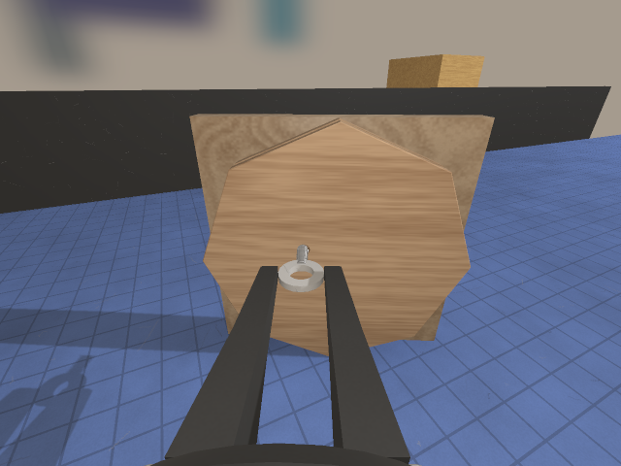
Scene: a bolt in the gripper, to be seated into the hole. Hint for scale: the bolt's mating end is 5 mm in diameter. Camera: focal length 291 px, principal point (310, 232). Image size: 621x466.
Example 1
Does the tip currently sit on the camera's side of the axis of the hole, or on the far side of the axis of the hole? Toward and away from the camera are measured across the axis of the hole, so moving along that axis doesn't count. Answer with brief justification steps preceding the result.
Tip at (302, 249), hole at (303, 249)
Gap along the axis ≈ 6.0 mm
Pushed straight in, it lands at (303, 242)
Its miss has a component of 6.7 px towards the camera
Scale that way ≈ 1.83 px/mm
Offset = 6.7 / 1.83 = 3.7 mm
Answer: Camera's side
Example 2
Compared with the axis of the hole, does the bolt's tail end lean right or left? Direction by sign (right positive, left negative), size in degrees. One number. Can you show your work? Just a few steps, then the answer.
Tip at (302, 249)
20 mm back along its center line: (301, 275)
If it were straight, that would be at (298, 275)
The difference has a component of 2.3 px right
At about 2.56 px/mm, that's 2.3 / 2.56 = 0.9 mm
Its tail end leans asin(0.9 / 20) = 3° that way, so its tip points left
Answer: +3
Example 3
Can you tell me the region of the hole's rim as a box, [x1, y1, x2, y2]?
[297, 244, 309, 254]
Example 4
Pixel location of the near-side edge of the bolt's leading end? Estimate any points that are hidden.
(303, 244)
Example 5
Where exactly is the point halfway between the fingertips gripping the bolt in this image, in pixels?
(301, 270)
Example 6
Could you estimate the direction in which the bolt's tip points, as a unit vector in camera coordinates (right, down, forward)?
[0.00, -0.46, 0.89]
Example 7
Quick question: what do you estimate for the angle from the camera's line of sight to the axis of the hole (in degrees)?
31°
